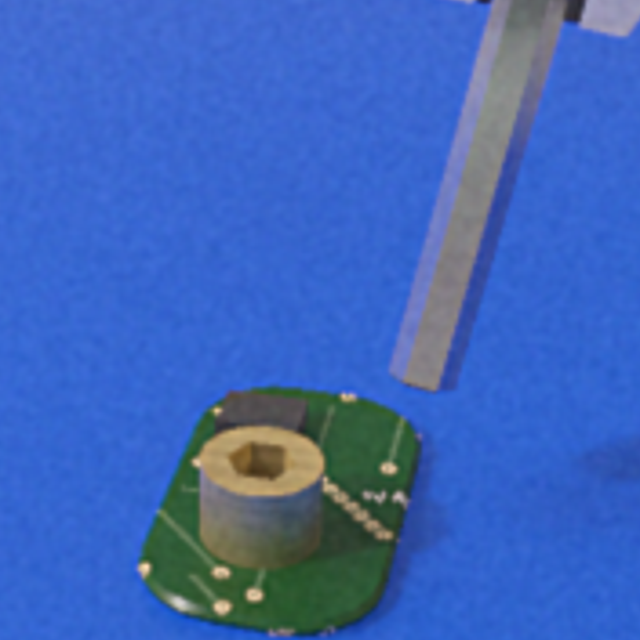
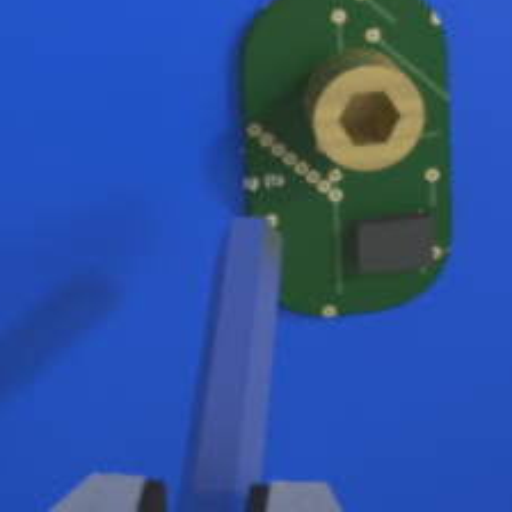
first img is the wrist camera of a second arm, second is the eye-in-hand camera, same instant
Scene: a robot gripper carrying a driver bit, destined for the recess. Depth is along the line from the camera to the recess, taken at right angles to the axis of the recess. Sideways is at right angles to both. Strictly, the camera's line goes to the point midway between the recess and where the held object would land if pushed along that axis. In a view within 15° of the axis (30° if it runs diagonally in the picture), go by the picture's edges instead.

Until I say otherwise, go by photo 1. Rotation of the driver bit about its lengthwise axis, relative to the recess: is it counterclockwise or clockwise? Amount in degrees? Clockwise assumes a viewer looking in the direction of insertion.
0°
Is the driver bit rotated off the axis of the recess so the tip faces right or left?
left
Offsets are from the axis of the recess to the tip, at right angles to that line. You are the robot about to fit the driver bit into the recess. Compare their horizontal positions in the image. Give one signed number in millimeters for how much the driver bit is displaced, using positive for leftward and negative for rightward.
-17.8 mm
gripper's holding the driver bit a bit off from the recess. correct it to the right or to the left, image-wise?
to the left
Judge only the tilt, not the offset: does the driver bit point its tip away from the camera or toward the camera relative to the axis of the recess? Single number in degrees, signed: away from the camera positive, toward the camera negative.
-19
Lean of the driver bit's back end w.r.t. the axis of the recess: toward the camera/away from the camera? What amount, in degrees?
19° away
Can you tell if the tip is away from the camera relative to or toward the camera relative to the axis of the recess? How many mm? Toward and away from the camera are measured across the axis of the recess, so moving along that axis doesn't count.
9.9 mm away
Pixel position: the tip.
[420, 384]
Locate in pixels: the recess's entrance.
[261, 460]
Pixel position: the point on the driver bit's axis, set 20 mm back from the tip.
[467, 222]
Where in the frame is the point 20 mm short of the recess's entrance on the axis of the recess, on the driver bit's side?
[264, 314]
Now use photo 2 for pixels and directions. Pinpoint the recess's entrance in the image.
[369, 118]
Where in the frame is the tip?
[250, 234]
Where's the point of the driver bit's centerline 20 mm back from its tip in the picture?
[237, 349]
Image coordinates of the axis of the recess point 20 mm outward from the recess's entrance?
[400, 165]
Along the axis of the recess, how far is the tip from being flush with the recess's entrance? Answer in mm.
5.5 mm
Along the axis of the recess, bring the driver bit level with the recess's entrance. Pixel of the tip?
[247, 219]
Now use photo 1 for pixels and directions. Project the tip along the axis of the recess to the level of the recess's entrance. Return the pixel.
[418, 422]
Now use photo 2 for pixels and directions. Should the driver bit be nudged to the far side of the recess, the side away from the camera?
No
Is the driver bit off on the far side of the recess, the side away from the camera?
Yes
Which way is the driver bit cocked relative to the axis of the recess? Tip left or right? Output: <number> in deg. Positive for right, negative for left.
15
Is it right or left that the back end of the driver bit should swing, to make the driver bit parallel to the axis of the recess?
right
